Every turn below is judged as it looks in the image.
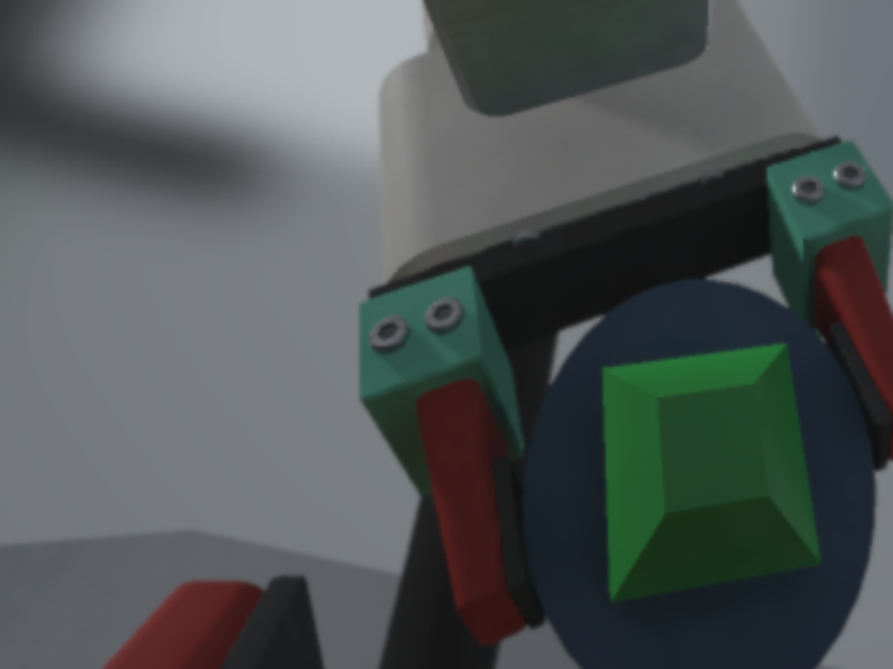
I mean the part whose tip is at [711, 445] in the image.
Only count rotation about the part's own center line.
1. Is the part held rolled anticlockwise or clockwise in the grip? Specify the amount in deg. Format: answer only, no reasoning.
clockwise, 13 degrees

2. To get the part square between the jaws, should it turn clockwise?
no
